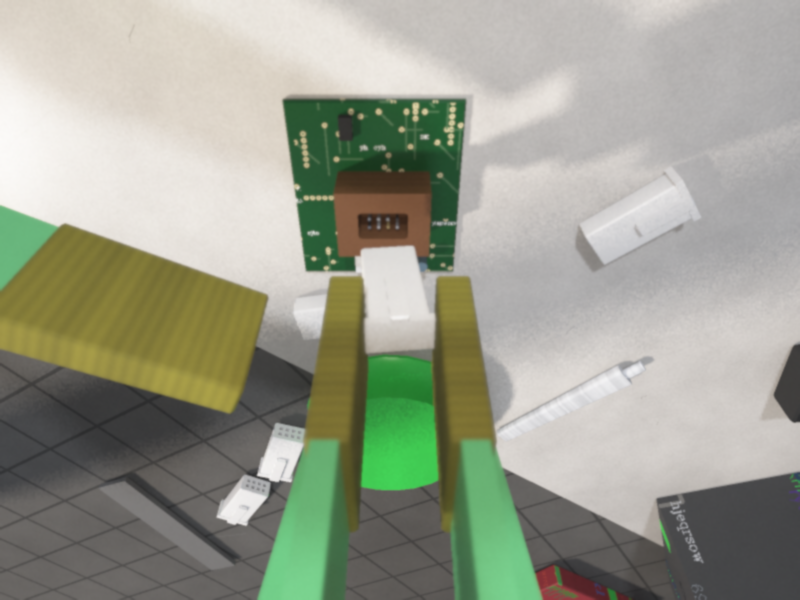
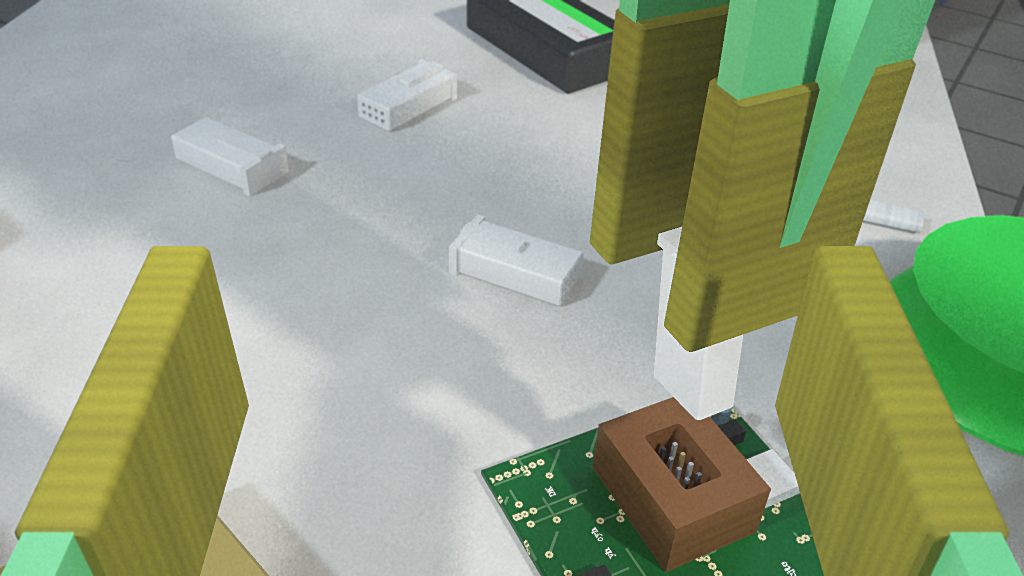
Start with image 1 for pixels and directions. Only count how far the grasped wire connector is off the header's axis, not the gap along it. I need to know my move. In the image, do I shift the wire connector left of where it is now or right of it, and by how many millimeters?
Left of it, 2 mm
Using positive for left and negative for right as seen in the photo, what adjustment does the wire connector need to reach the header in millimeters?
+2 mm
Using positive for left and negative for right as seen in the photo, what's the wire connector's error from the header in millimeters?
-2 mm
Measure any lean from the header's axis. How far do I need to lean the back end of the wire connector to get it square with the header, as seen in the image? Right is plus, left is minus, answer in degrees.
-6°
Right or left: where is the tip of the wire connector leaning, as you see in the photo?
left
